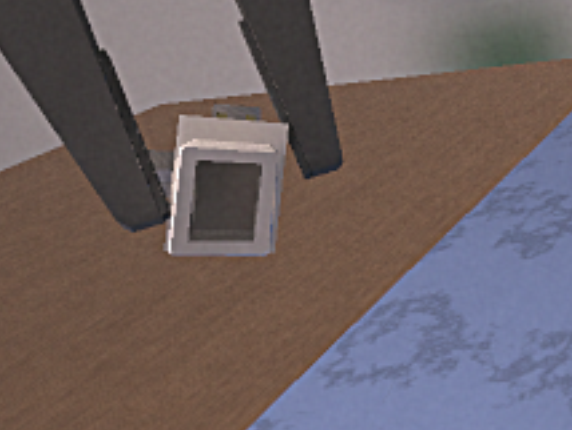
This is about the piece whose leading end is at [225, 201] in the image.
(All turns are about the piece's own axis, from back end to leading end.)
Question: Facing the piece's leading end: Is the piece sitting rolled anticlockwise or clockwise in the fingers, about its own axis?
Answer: Clockwise
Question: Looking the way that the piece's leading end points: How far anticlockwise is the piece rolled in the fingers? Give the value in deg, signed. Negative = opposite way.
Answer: 23.7
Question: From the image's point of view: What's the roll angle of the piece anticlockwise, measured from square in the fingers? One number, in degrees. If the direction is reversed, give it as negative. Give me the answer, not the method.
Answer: -23.7
